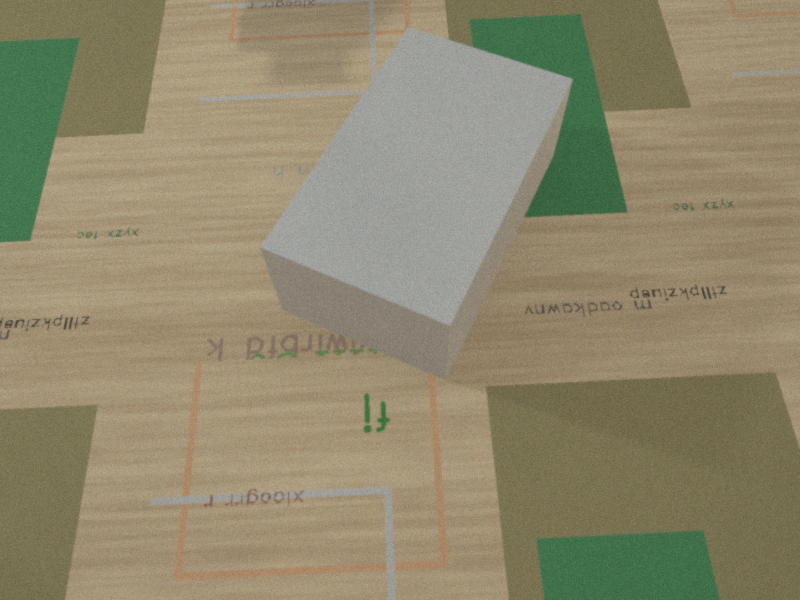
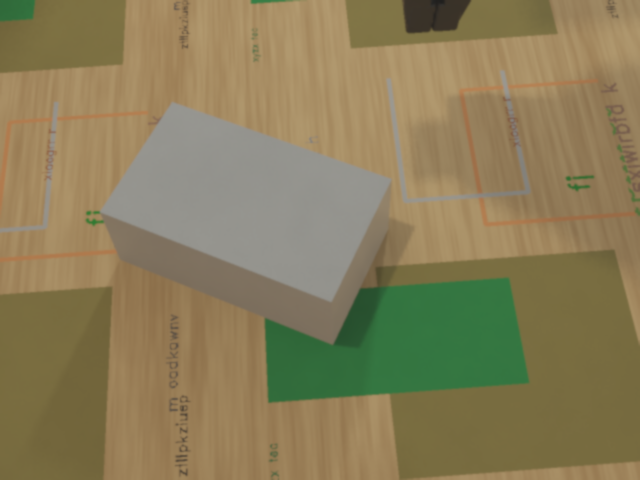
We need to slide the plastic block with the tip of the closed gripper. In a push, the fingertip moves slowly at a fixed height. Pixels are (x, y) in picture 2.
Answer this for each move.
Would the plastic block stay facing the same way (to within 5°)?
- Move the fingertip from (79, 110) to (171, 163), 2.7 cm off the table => Yes.
